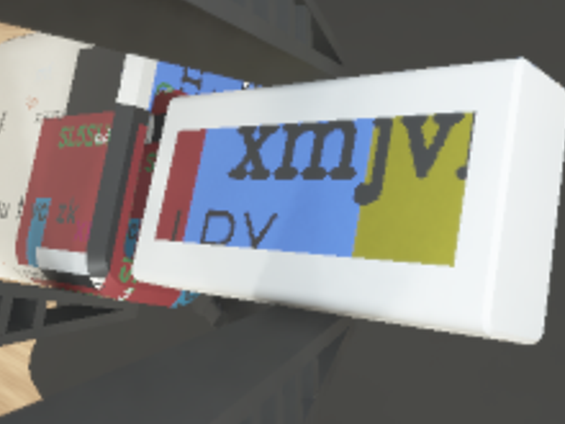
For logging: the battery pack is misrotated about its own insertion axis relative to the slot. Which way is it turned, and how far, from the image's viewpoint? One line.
clockwise 1.8 degrees
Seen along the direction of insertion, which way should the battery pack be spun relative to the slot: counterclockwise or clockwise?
It should be spun counterclockwise.
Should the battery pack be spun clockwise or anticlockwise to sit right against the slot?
anticlockwise
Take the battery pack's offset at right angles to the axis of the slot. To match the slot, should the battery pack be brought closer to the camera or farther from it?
Farther
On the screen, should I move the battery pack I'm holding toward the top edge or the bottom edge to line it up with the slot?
top
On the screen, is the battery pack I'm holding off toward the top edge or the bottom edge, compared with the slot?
bottom
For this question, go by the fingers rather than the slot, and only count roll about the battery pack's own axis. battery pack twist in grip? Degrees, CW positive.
+15.6°
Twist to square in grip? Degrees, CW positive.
-15.6°
